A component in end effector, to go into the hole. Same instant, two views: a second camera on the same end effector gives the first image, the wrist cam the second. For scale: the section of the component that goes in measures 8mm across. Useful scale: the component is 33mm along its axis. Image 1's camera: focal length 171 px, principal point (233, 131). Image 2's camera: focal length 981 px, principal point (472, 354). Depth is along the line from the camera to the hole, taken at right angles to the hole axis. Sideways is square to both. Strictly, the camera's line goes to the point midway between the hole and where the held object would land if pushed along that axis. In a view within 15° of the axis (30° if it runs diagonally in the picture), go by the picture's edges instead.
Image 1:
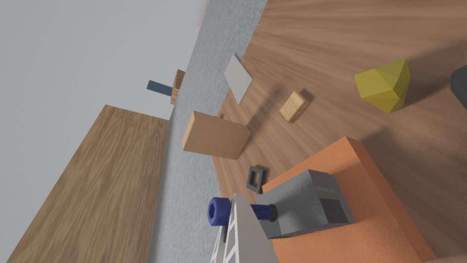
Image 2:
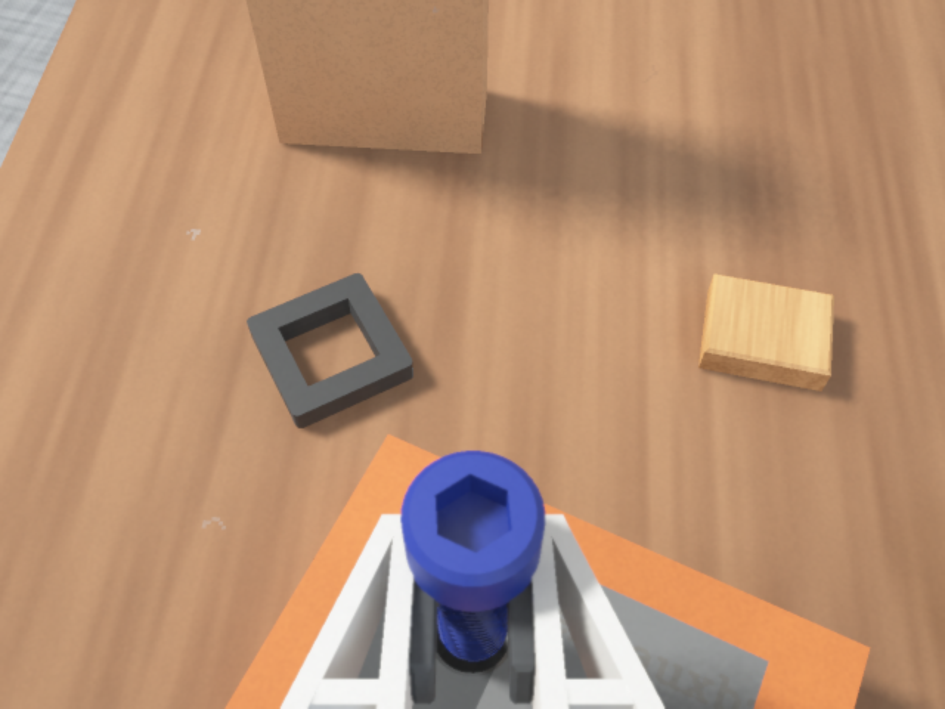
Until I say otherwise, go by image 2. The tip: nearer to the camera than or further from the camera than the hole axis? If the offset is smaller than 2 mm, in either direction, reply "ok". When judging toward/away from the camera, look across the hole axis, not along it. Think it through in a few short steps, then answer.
Image 2: tip at (473, 627), hole at (471, 632)
Image 1: tip at (267, 212), hole at (271, 212)
Let g be the gap along the axis, d the offset away from image 2's camera, and s the offset to the right in image 2
s ≈ 0.2 mm
In image 2 it looks 0.5 mm out along the axis: 0.28 g + 0.96 d = 0.5
In image 1 it looks 2.0 mm out along the axis: 0.76 g + 0.42 d - 0.5 s = 2.0
Solving: g = 3.0 mm, d = -0.3 mm
Answer: ok
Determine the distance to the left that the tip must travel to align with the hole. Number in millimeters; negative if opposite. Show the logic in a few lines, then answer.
Tip at (473, 627), hole at (471, 632)
Gap along the axis ≈ 3.0 mm
Pushed straight in, it lands at (473, 634)
Its miss has a component of 1.8 px to the right
Scale that way ≈ 8.62 px/mm
Offset = 1.8 / 8.62 = 0.2 mm
Answer: 0.2
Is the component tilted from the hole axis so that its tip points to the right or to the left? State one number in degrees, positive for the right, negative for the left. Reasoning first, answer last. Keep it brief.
Tip at (473, 627)
30 mm back along its center line: (473, 527)
If it were straight, that would be at (473, 527)
The difference has a component of 0.8 px to the left
At about 11.44 px/mm, that's 0.8 / 11.44 = 0.1 mm
Its tail end leans asin(0.1 / 30) = 0° that way
Answer: 0
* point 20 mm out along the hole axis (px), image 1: (241, 211)
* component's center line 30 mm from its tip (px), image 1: (218, 211)
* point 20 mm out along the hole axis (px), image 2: (471, 574)
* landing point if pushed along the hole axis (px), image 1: (271, 212)
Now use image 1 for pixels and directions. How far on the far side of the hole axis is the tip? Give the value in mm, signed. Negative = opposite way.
-0.4
